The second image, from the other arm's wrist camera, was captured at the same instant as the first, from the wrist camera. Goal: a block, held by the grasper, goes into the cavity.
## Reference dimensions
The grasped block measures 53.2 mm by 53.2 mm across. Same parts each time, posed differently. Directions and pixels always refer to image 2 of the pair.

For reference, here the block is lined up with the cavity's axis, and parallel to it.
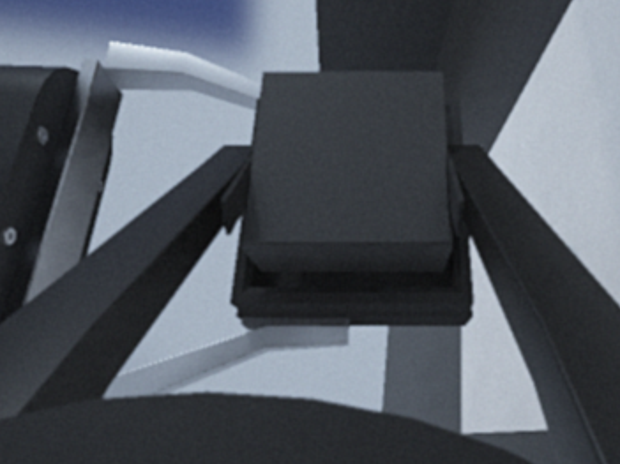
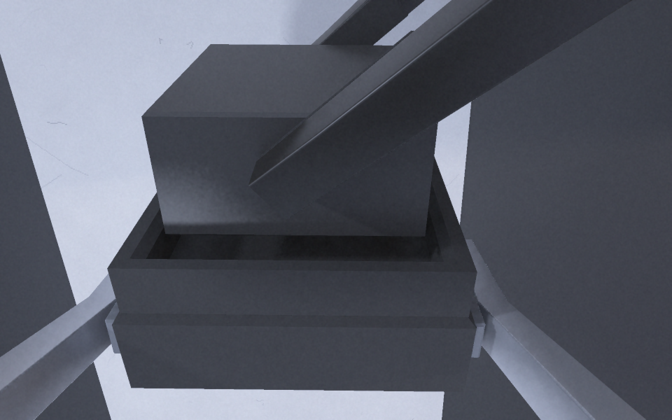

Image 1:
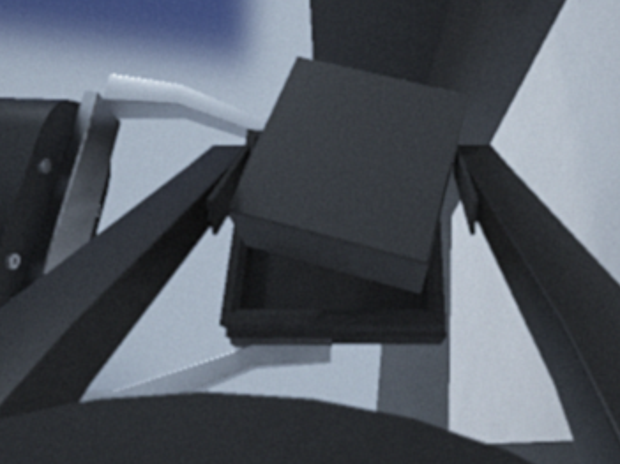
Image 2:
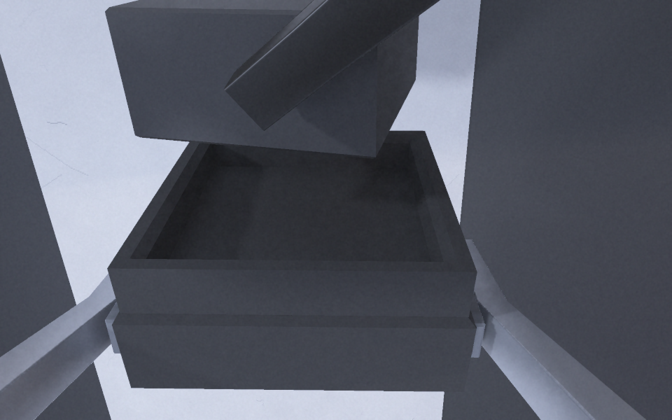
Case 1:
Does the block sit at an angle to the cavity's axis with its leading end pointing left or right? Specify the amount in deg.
Right, 2°
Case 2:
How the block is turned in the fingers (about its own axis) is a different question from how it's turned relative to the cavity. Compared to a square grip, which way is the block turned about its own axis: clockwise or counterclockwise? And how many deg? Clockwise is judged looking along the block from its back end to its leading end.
Clockwise, 15°
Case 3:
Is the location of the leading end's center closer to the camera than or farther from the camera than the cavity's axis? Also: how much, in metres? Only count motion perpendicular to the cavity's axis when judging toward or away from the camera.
Farther, 0.0080 m
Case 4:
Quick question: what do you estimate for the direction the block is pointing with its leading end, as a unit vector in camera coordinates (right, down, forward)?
[0.03, 0.86, 0.50]

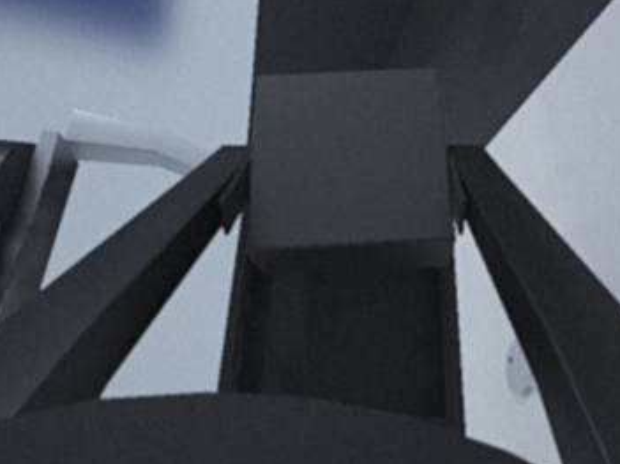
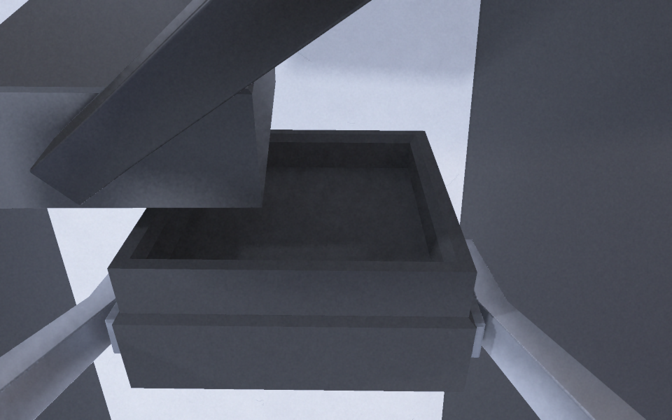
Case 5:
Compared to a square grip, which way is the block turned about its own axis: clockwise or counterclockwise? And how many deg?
Counterclockwise, 3°
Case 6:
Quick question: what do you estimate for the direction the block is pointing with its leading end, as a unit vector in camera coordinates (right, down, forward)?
[-0.03, 0.75, 0.66]

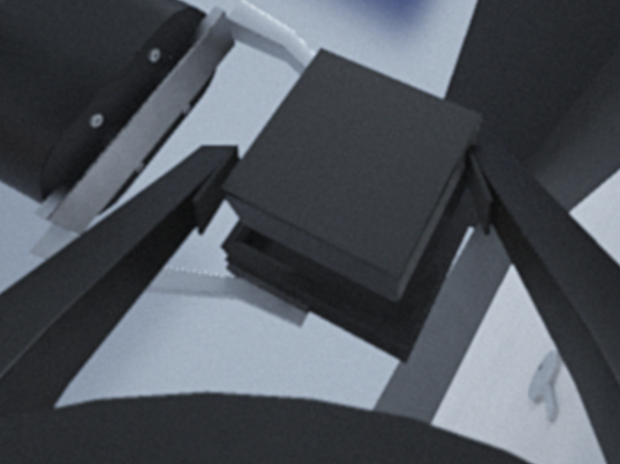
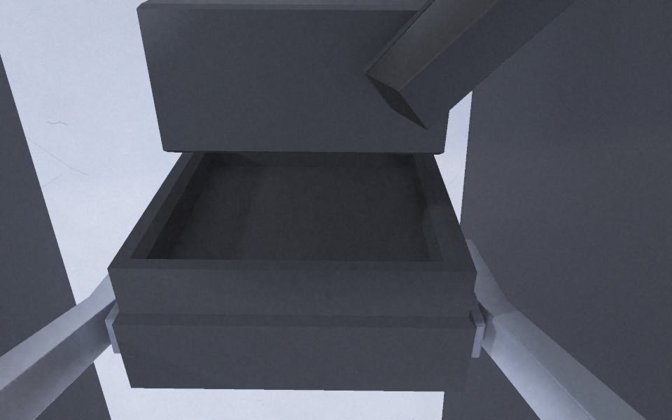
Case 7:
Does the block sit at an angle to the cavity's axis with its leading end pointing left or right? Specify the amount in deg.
0°
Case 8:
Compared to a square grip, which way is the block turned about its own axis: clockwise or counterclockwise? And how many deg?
Clockwise, 27°
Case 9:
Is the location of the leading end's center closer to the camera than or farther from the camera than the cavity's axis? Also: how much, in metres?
Farther, 0.0014 m
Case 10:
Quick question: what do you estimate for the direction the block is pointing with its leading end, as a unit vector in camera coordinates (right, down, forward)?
[0.00, 0.86, 0.52]

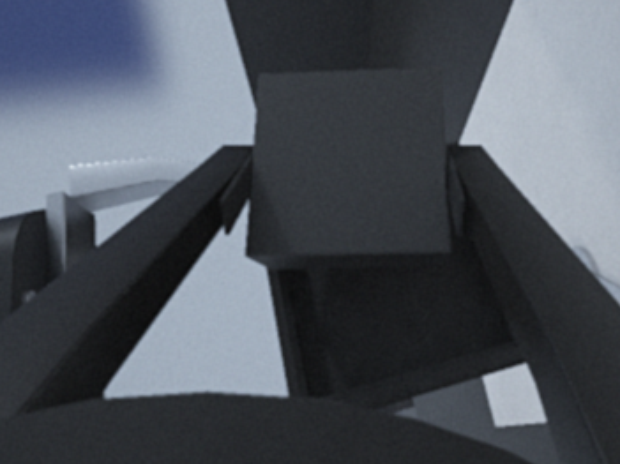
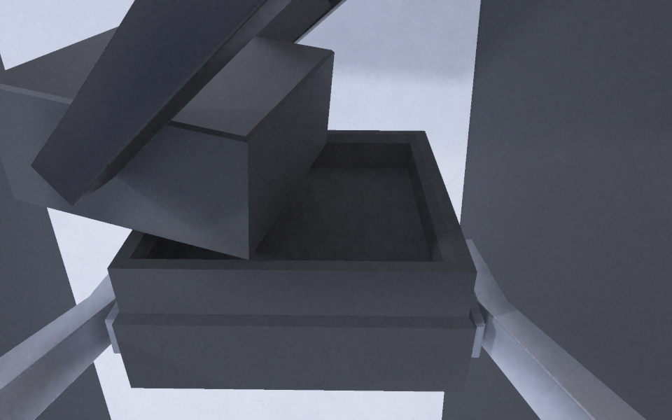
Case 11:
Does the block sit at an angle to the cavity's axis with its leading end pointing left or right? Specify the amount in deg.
Left, 4°
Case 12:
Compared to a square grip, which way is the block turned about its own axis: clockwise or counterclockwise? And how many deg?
Counterclockwise, 1°
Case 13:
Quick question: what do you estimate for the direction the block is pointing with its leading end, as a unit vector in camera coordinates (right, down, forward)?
[-0.09, 0.82, 0.57]
